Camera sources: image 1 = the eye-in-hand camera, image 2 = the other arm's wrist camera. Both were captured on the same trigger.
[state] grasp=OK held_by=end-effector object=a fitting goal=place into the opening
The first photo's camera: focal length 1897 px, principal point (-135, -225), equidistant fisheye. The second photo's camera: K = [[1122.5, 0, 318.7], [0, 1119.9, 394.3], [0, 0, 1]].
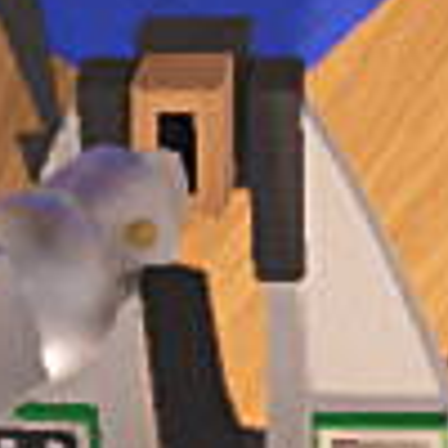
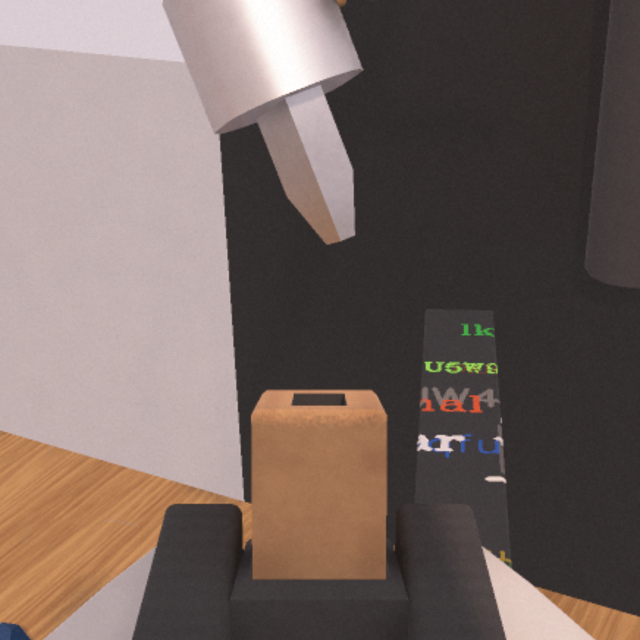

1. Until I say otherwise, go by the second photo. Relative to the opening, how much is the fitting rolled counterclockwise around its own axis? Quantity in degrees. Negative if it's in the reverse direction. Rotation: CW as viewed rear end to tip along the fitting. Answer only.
19

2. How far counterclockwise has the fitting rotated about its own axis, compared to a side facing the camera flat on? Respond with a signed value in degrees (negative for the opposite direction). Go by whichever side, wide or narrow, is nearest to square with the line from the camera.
20

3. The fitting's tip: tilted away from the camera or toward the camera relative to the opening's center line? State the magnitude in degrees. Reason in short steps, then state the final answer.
If it were straight, the fitting would be seen about 92° from end-on
It's seen about 88° from end-on
Its rear end leans 92 - 88 = 4° toward the camera, so its tip points away from the camera
Answer: Away, 4°

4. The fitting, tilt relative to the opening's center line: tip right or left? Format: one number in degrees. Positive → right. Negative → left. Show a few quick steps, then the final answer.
Tip at (340, 240)
10 mm back along its center line: (293, 118)
If it were straight, that would be at (340, 110)
The difference has a component of 47.6 px left
At about 12.94 px/mm, that's 47.6 / 12.94 = 3.7 mm
Its rear end leans asin(3.7 / 10) = 22° that way, so its tip points right
Answer: 22

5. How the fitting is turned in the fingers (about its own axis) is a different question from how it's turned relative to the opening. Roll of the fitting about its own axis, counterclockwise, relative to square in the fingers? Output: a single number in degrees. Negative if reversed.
21

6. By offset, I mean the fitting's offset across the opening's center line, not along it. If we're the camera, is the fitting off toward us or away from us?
away from us

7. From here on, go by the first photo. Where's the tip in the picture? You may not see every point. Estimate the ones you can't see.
(178, 170)

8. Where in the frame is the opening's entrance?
(177, 154)

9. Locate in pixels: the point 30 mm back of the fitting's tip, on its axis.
(11, 297)

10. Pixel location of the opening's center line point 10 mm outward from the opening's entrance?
(165, 186)

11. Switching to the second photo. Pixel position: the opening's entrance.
(319, 399)

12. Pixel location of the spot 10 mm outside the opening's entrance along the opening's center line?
(319, 268)

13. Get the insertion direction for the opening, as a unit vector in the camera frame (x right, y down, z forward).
[0.00, 1.00, 0.10]

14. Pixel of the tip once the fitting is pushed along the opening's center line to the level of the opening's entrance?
(340, 395)

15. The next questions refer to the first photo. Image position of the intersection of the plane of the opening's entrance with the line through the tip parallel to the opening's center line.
(192, 130)

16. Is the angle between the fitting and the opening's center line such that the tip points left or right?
Right
